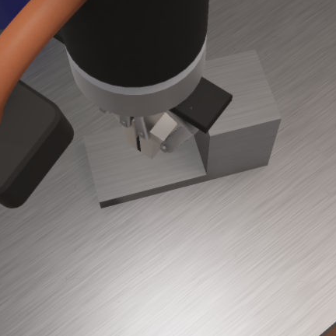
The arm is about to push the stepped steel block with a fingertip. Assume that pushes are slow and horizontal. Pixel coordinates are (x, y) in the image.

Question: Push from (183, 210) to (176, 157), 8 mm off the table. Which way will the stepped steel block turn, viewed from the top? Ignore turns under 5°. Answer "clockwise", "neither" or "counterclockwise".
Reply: clockwise
